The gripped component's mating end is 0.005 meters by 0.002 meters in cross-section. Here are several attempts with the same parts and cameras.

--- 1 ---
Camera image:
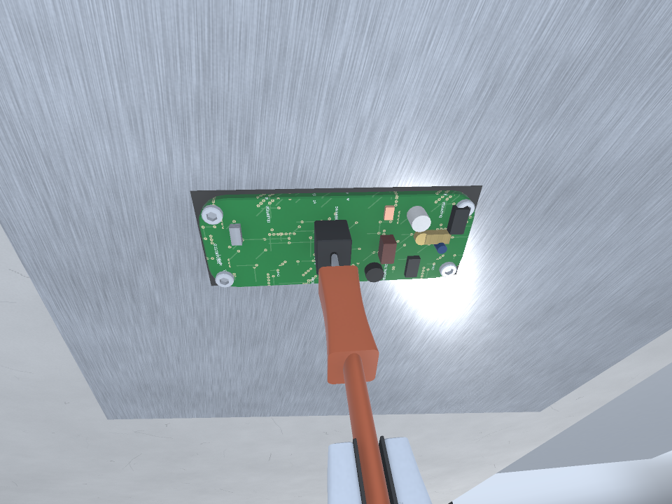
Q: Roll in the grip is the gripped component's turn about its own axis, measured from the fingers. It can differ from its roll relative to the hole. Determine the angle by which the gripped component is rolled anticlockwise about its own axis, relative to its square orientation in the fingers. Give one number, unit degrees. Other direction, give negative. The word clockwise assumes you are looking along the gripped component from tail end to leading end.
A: 0

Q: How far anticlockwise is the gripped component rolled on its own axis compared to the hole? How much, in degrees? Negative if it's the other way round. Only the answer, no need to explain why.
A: 0

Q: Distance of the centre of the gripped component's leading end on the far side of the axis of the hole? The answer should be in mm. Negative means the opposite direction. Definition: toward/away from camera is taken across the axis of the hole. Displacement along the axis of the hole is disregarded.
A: 0.0
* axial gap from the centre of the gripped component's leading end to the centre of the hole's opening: 0.2 mm

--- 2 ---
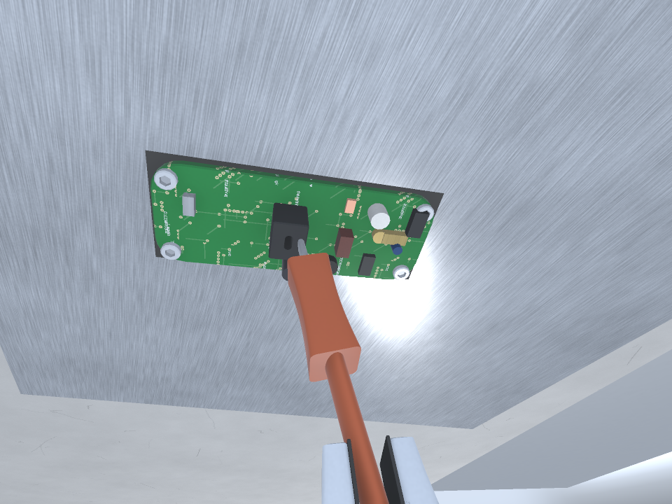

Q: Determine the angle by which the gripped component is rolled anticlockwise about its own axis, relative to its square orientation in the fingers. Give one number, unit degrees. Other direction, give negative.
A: -1

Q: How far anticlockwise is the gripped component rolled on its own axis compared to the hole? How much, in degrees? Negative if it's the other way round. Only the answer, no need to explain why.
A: 9

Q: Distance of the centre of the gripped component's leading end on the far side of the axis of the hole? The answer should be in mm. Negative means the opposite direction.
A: -2.2
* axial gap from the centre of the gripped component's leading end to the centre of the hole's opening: 3.8 mm

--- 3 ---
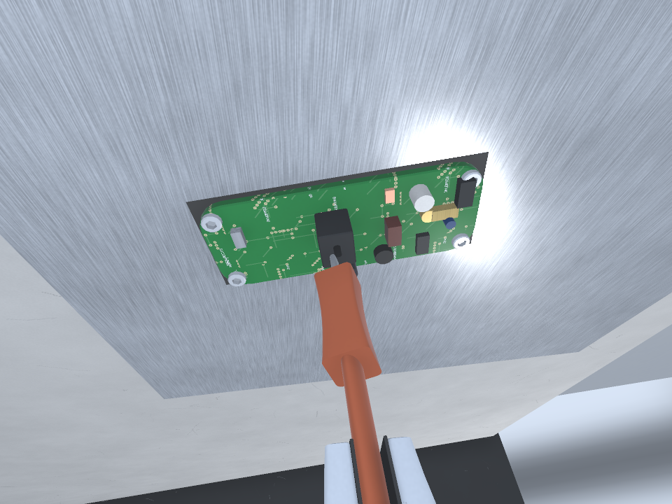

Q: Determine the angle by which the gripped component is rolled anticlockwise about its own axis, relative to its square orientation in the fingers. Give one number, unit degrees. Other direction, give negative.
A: 22

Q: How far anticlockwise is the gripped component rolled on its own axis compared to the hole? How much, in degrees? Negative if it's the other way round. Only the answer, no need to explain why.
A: 13

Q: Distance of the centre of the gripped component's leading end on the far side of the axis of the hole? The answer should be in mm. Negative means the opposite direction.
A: 2.8
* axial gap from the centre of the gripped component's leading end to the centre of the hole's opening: 0.4 mm

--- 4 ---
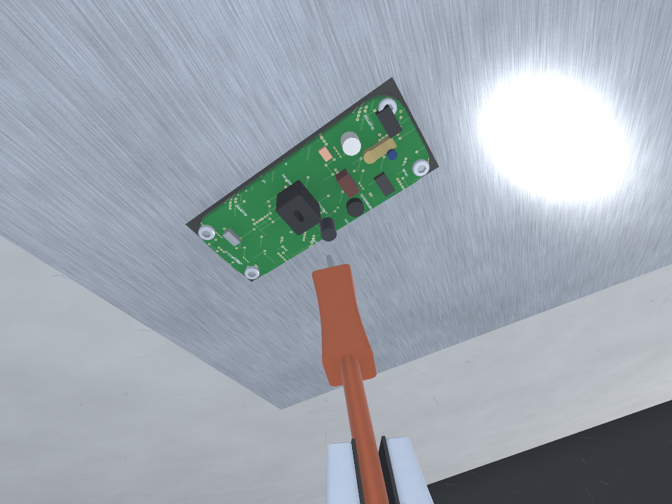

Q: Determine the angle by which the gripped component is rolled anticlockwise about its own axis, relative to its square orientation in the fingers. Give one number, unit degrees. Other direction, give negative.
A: 12

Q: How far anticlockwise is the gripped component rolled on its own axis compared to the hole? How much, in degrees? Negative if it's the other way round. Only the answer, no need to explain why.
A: -23

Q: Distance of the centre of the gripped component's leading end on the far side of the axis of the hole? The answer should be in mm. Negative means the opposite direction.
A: 3.0
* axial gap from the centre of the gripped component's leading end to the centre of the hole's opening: 25.3 mm

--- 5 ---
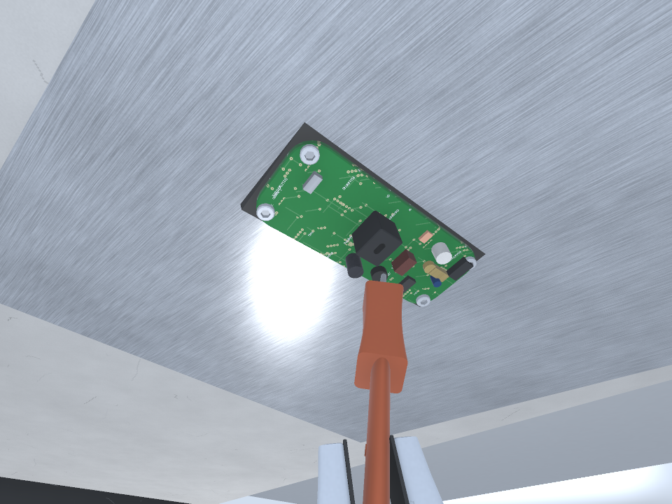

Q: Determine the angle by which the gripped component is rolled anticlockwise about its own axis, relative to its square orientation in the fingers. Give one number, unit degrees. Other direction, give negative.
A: -2

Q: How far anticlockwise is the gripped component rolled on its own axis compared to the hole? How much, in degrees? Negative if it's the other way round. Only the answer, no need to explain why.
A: 35

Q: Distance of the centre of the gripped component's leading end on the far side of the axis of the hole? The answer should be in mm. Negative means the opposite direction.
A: 1.1
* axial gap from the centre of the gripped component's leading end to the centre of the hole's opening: 15.0 mm

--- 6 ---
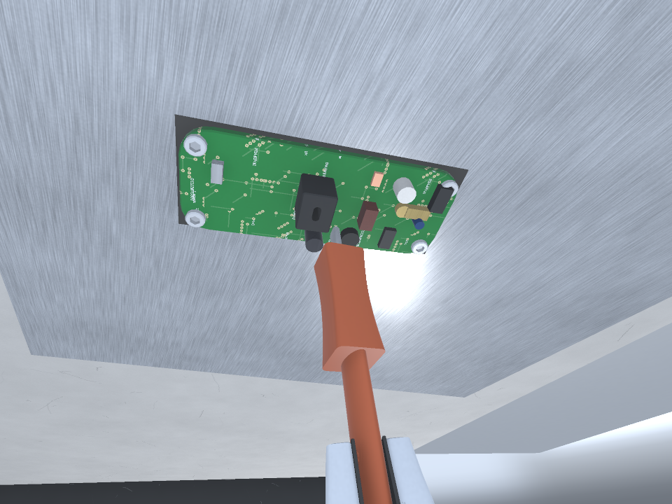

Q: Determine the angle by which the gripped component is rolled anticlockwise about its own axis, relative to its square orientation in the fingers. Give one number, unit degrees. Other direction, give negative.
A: -17

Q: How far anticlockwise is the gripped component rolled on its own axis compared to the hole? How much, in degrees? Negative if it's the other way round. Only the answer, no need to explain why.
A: -5

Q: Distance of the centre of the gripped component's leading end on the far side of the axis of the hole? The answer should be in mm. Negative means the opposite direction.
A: 0.8
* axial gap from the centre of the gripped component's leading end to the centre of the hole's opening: 9.4 mm

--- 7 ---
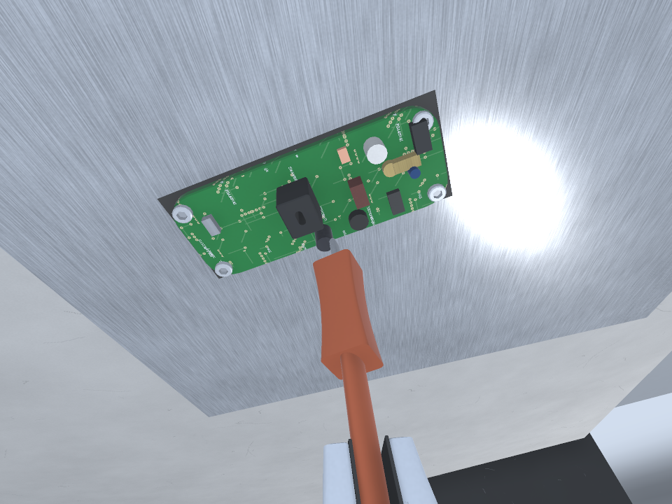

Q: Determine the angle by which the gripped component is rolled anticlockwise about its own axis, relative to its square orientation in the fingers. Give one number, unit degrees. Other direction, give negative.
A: 28

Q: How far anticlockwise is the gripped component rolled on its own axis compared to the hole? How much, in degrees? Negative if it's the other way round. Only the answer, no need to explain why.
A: 6

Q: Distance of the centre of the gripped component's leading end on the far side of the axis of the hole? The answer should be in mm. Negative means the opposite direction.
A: 5.1
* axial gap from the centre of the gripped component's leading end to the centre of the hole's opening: 9.4 mm

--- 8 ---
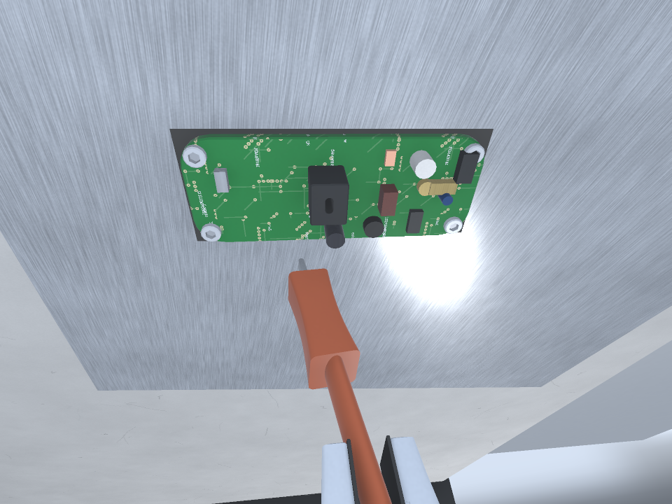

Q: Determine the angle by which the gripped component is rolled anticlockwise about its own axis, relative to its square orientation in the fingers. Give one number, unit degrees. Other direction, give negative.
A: -3

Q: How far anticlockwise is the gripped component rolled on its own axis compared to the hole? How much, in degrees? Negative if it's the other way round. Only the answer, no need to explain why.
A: -3

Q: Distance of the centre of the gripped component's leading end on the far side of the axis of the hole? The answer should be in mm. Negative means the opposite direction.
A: 19.9
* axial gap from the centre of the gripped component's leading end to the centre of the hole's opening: 2.7 mm
